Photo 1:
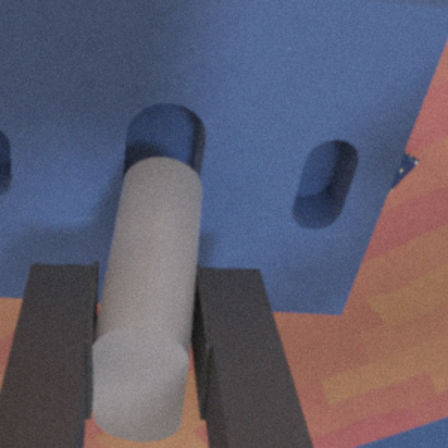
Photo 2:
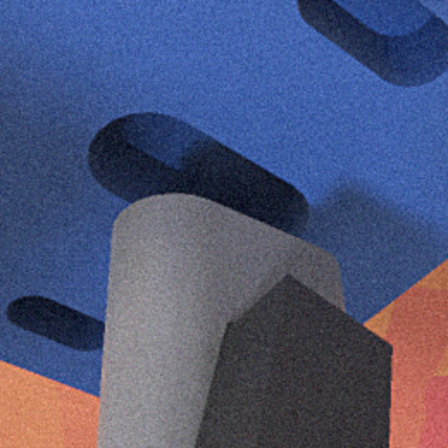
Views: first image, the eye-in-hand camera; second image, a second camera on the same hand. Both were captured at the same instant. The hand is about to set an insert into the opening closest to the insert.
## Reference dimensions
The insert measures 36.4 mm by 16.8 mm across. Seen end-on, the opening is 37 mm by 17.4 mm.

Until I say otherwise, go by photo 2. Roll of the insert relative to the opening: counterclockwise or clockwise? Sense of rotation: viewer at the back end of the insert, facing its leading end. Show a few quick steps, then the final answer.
Across its leading end, its midline runs from (123, 212) to (325, 291)
Matched to the opening, that would run from (127, 208) to (321, 294)
So it's rolled about 3° counterclockwise
=> Counterclockwise

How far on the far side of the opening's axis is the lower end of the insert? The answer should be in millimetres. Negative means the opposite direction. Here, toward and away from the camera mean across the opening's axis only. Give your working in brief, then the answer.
Photo 2: leading end at (232, 254), opening at (204, 189)
Photo 1: leading end at (160, 222), opening at (161, 175)
Let g be the gap along the axis, d the offset away from photo 2's camera, and s the offset to the right in photo 2
s ≈ 3.8 mm
In photo 2 it looks 9.5 mm out along the axis: 0.68 g + 0.74 d - 0.01 s = 9.5
In photo 1 it looks -0.7 mm across the axis (right is positive): -0.85 d + 0.53 s = -0.7
Solving: g = 10.6 mm, d = 3.2 mm
=> 3.2

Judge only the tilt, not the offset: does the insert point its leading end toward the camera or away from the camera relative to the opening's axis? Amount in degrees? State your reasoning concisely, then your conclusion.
If it were straight, the insert would be seen about 46° from end-on
It's seen about 54° from end-on
Its back end leans 54 - 46 = 8° away from the camera, so its leading end points toward the camera
=> Toward, 8 degrees

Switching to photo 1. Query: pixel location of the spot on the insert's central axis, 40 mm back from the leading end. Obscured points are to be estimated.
(140, 372)

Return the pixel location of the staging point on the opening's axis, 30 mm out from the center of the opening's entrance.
(165, 265)

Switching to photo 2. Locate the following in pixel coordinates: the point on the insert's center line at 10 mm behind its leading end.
(234, 313)

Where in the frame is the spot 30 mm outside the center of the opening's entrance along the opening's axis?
(206, 350)

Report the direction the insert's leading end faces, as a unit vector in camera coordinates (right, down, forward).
[-0.13, -0.74, 0.66]

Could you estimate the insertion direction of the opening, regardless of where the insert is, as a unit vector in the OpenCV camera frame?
[-0.15, -0.64, 0.75]

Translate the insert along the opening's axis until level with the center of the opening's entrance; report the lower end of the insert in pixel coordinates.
(229, 204)

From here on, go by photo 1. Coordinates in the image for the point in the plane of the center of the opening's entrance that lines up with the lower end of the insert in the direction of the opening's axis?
(159, 192)
